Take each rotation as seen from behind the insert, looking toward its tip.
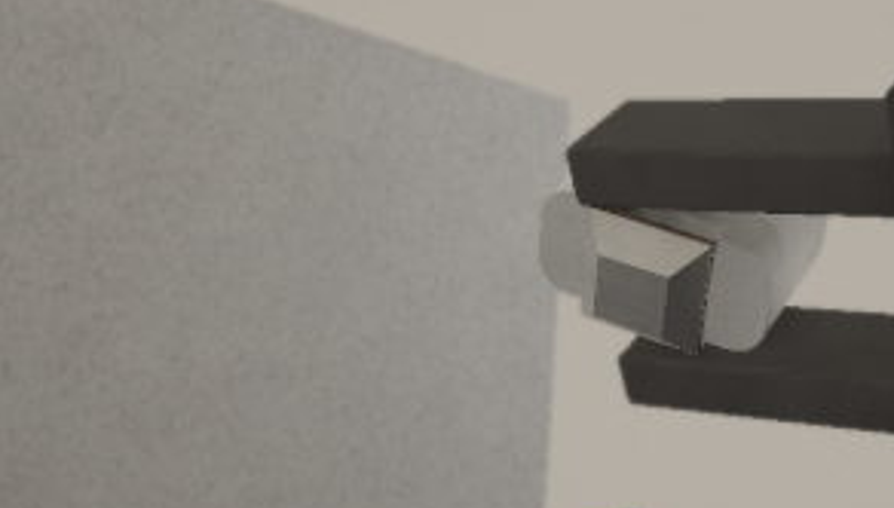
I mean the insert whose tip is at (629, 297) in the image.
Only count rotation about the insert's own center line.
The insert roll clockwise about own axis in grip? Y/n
No
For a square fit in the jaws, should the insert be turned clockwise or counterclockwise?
Clockwise
